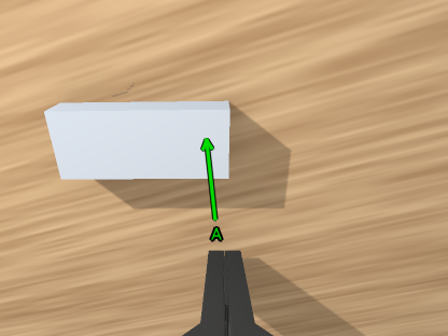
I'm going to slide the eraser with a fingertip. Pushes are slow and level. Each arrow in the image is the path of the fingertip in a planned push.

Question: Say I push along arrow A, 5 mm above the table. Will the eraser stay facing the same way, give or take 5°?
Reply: No.
